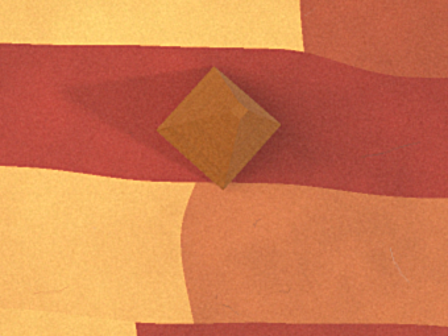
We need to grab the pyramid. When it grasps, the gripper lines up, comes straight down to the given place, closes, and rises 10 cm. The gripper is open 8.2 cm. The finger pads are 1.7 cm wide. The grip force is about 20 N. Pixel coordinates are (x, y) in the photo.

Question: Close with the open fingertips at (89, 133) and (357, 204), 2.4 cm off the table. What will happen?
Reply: It slips out as the fingers close.
